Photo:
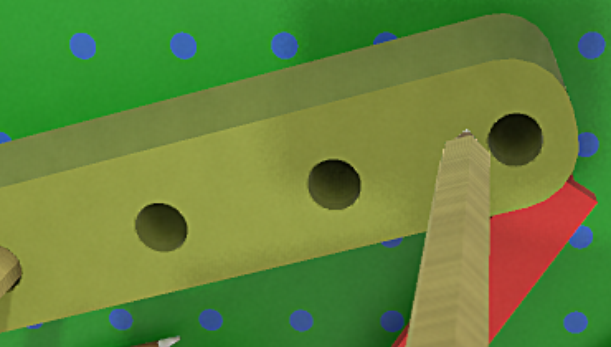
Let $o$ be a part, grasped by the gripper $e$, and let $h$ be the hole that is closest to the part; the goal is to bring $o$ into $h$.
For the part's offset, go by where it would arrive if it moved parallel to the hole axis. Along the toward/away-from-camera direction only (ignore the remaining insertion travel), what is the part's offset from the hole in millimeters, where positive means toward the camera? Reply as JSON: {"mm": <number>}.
{"mm": 2.3}
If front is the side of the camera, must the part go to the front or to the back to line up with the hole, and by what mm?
To the back, 2.3 mm.
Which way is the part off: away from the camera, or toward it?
toward
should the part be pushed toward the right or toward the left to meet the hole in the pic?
toward the right
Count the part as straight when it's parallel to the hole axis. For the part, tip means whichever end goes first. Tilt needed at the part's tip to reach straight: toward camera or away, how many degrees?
Toward, 3.8°
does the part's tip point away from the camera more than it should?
yes
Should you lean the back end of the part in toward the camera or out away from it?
away
